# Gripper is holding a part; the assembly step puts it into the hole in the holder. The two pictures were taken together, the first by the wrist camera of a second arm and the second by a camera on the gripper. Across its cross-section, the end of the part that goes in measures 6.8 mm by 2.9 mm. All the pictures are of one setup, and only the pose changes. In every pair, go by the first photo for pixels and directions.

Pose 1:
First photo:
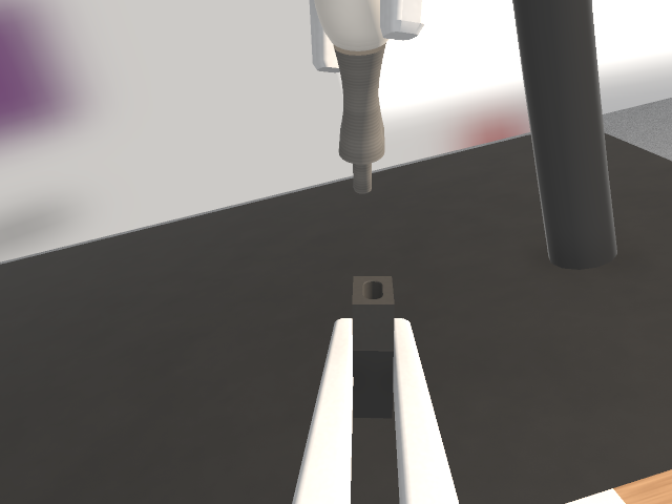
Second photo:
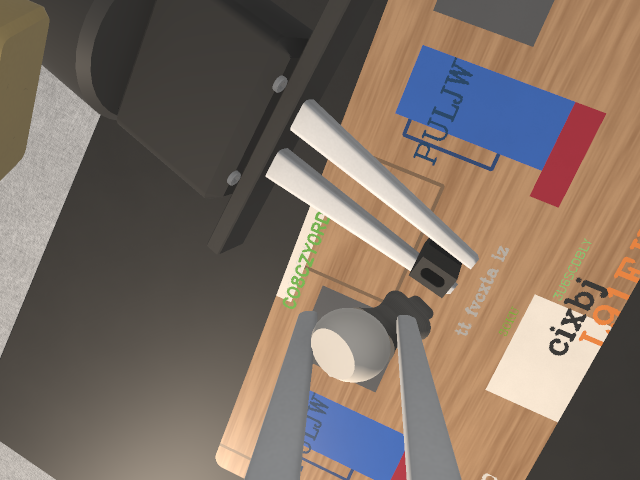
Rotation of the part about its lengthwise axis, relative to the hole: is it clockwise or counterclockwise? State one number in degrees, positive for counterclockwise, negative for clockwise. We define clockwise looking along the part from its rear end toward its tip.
-1
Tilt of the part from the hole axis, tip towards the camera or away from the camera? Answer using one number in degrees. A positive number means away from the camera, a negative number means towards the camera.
20
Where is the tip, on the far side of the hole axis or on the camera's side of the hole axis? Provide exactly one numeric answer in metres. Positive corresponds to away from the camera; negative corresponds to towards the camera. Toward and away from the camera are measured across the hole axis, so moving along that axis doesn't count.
-0.0002
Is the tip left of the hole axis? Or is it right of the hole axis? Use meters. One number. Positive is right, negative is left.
-0.0017
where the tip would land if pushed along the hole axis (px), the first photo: x=363, y=290
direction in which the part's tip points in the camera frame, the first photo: [0.05, 0.73, 0.68]

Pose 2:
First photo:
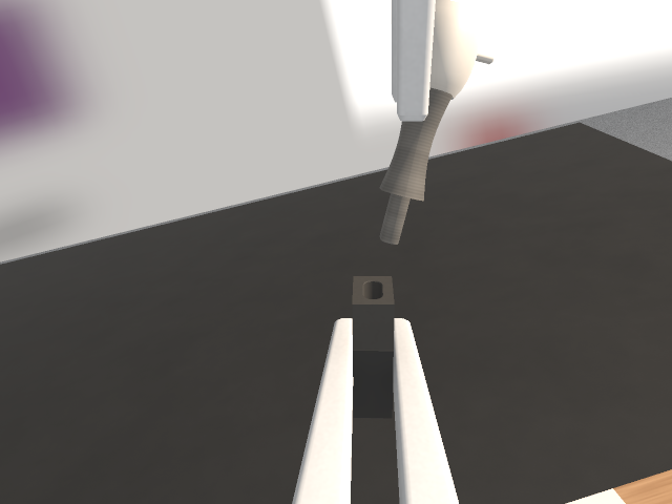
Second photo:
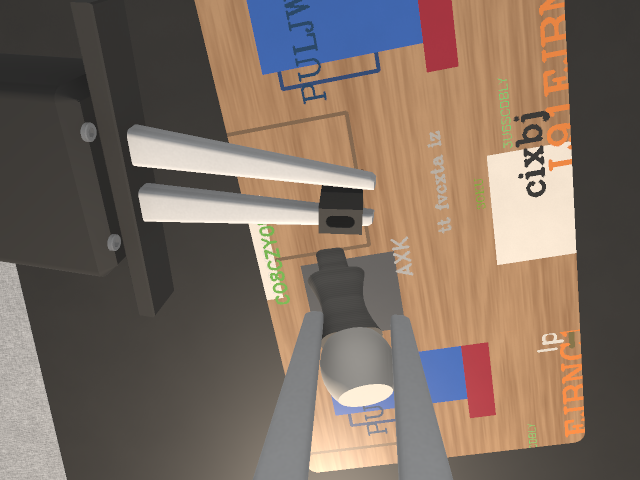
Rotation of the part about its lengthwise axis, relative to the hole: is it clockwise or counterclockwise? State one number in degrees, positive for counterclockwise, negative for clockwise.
0
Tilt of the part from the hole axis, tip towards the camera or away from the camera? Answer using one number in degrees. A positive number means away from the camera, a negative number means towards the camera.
-15
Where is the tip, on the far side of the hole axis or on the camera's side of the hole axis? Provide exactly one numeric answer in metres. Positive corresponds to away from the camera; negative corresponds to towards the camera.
-0.0020
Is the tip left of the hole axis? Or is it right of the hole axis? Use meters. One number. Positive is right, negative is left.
0.0026
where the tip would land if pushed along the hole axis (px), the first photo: x=387, y=295
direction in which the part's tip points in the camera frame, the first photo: [-0.24, 0.96, 0.17]

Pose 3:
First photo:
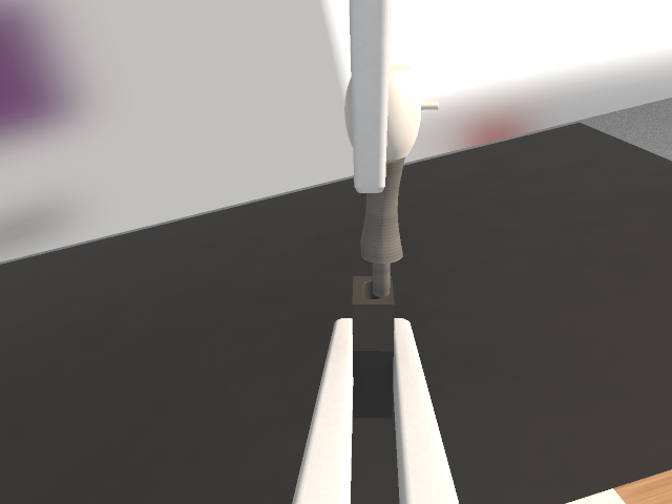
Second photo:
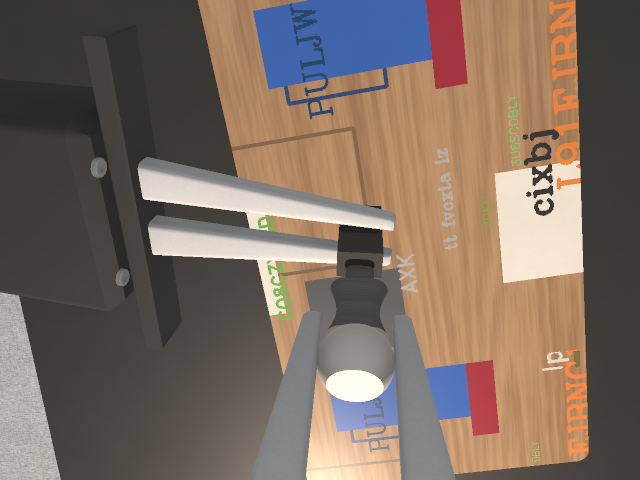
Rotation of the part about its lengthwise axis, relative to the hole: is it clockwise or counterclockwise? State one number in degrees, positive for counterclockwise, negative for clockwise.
1
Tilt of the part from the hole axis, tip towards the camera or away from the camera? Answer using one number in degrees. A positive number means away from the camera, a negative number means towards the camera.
1
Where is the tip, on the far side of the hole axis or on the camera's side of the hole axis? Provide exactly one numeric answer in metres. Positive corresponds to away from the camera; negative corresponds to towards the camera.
0.0002
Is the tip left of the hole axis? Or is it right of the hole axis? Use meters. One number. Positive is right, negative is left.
0.0014
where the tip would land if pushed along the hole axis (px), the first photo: x=380, y=289
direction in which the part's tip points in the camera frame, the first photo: [0.02, 0.91, 0.41]

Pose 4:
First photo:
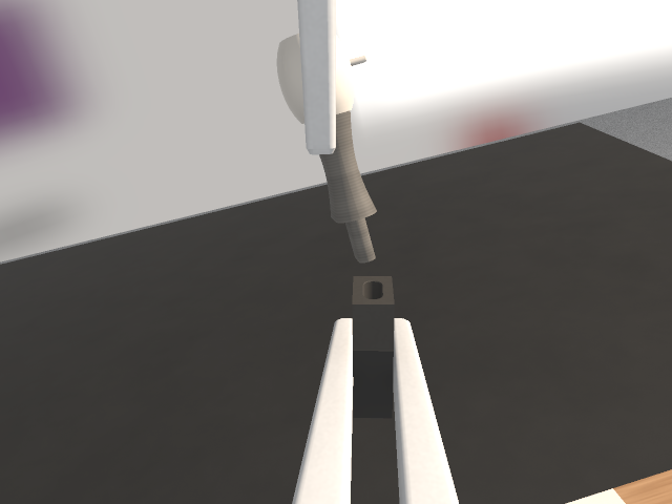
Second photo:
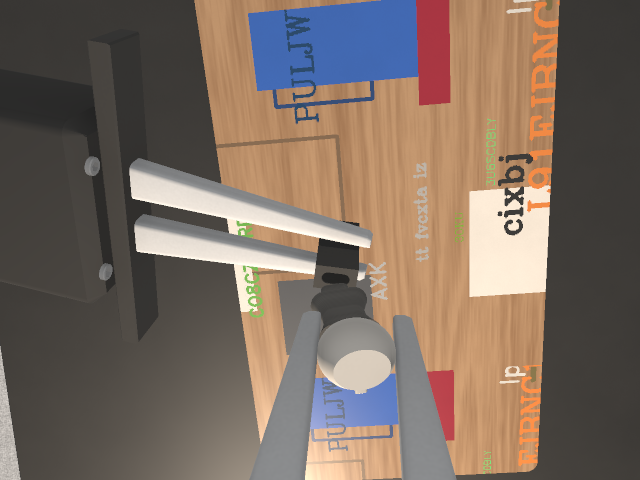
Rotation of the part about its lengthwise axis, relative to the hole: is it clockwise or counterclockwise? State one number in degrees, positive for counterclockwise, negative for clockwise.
13
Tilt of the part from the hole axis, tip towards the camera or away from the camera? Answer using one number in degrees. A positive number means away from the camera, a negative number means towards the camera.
-9
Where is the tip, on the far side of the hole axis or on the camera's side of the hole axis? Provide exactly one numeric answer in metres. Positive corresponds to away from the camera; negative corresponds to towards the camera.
-0.0002
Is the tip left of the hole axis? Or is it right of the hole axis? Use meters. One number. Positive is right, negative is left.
-0.0014
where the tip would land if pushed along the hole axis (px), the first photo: x=365, y=290
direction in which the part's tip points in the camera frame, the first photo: [0.27, 0.94, 0.23]

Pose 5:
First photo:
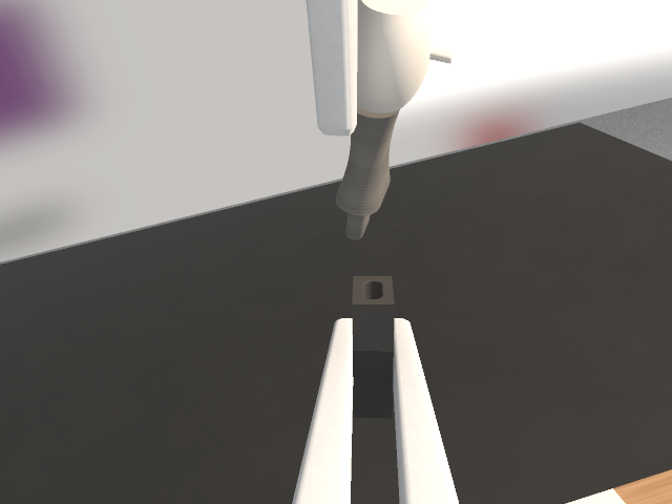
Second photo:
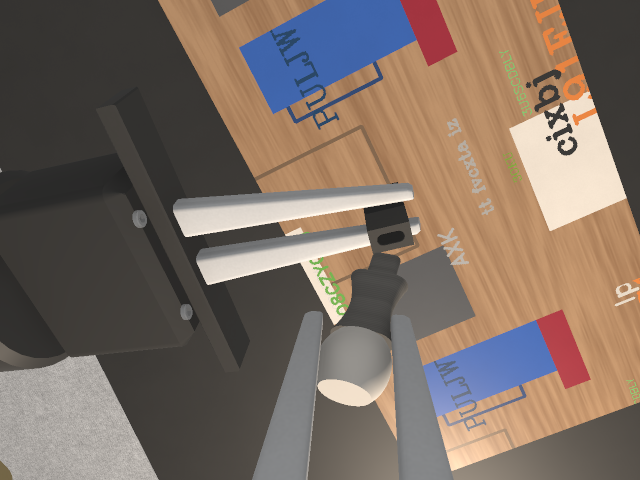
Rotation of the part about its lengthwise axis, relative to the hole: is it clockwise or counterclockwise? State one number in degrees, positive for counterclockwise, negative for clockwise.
-14
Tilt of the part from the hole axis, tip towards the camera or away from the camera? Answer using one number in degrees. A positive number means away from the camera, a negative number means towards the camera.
21
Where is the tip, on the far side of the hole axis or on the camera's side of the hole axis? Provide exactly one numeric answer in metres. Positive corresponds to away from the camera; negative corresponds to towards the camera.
-0.0019
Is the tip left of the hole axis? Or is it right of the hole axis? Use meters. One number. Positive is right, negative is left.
-0.0026
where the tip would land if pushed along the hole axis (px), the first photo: x=357, y=294
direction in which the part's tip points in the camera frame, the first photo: [-0.10, 0.71, 0.69]

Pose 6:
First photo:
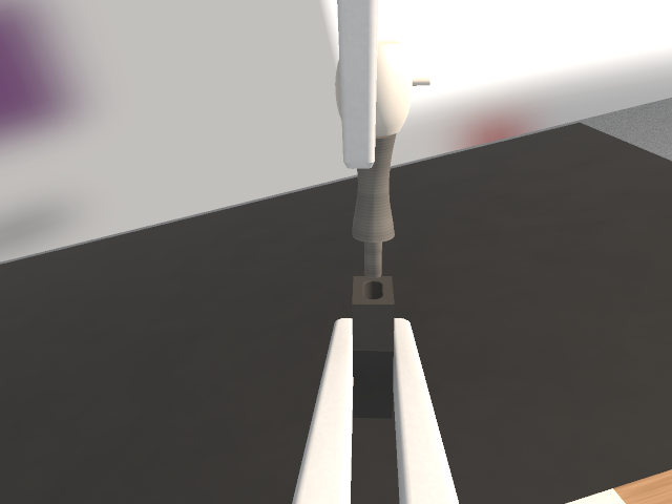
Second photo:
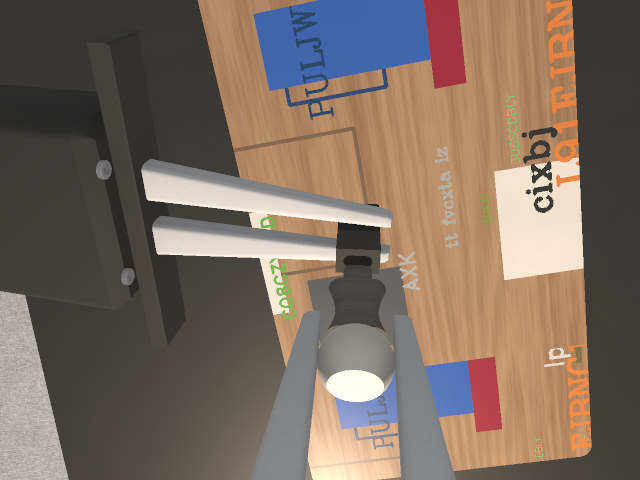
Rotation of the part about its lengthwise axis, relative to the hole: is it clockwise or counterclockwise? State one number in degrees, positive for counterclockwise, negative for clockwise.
0
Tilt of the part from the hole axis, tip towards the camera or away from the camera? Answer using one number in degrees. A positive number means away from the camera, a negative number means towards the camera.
0
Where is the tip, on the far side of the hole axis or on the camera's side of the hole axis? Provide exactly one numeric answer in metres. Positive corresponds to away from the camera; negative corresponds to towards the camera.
0.0000
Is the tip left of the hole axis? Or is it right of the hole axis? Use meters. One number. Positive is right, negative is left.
0.0000
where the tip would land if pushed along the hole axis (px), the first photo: x=372, y=289
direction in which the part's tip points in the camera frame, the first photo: [0.02, 0.92, 0.40]
